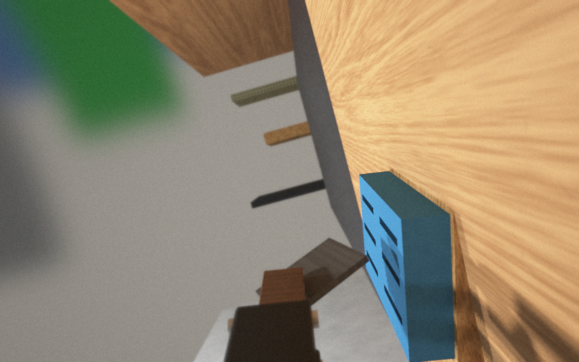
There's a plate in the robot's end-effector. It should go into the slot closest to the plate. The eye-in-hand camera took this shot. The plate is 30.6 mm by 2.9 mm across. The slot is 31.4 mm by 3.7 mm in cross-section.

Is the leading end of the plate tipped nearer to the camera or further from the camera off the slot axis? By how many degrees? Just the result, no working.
further, 16 degrees
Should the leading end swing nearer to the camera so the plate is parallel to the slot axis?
yes
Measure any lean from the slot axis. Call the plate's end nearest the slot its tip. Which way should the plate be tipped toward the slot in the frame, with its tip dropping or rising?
dropping
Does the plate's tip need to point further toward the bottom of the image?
Yes
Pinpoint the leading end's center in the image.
(347, 248)
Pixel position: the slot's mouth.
(387, 230)
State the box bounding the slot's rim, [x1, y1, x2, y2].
[379, 215, 397, 247]
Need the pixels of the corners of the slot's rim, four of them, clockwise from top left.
(379, 215), (397, 238), (397, 247), (379, 223)
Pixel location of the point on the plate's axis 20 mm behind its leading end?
(311, 274)
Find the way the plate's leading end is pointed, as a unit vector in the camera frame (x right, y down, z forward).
[0.81, -0.51, 0.29]
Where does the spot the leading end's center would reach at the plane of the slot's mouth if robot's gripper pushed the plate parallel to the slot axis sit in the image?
(389, 243)
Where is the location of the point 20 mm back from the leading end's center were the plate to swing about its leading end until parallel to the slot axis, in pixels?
(302, 252)
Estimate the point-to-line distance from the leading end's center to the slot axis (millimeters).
5.9 mm
